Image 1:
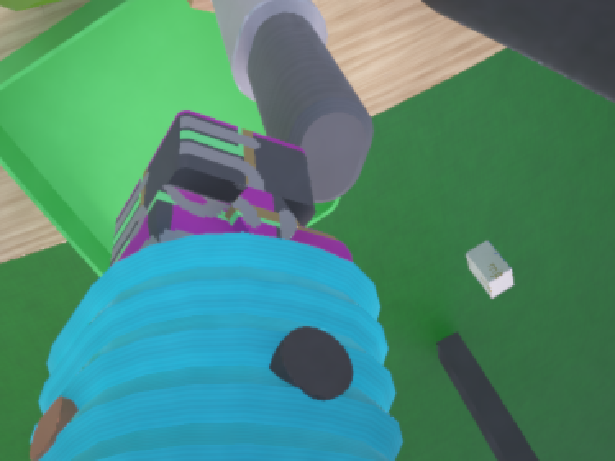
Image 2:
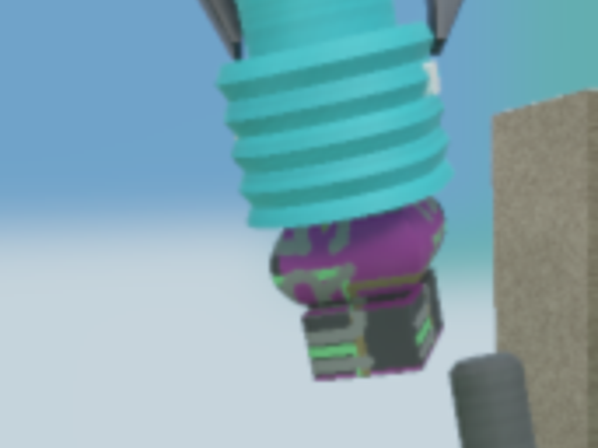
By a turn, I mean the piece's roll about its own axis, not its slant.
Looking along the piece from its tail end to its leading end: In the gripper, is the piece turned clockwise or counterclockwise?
clockwise

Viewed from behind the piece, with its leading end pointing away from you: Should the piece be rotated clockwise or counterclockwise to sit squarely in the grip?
counterclockwise

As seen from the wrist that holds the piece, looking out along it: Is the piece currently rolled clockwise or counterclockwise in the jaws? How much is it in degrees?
22° clockwise

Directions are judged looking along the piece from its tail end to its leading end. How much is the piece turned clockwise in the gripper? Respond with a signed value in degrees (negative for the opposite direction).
22
